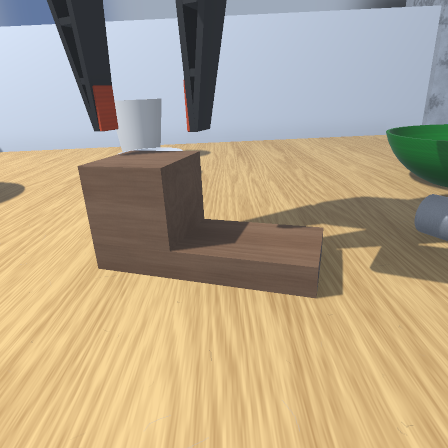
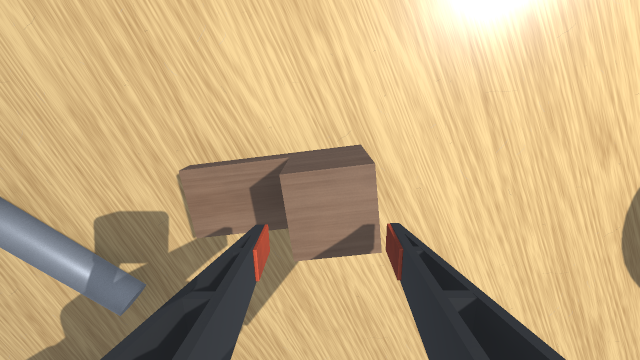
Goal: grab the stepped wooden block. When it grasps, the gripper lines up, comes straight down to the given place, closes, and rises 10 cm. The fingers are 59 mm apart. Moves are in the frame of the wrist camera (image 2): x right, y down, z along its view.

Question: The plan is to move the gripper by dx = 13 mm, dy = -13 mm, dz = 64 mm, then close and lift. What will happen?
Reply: A finger hits the stepped wooden block on the way in.

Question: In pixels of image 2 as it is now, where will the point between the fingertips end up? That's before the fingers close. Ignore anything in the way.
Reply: (342, 201)

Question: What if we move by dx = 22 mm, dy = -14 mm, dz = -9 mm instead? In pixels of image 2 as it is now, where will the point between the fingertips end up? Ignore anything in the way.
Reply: (374, 212)

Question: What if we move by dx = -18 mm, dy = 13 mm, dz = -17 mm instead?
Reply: (288, 273)
